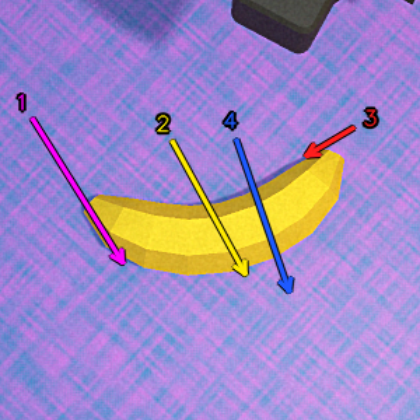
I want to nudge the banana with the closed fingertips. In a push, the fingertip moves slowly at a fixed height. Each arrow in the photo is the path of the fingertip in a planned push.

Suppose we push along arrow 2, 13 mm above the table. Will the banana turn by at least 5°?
Yes.
